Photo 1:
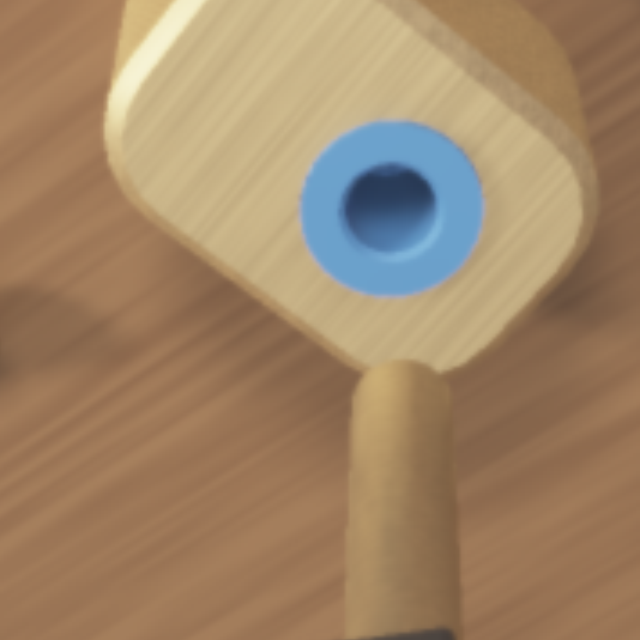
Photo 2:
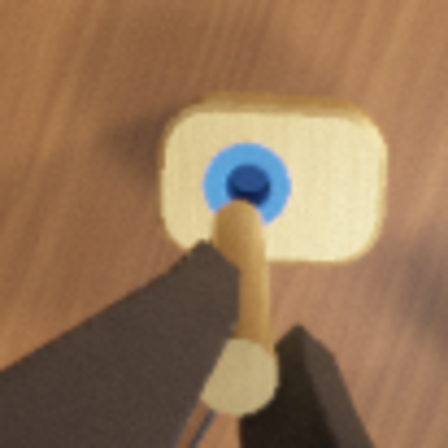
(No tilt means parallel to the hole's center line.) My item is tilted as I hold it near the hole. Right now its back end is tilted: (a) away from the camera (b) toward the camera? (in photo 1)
b
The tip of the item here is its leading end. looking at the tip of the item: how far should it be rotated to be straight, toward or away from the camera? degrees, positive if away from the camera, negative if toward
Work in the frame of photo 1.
-3°
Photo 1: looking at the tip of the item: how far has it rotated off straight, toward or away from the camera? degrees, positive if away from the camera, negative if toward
+3°
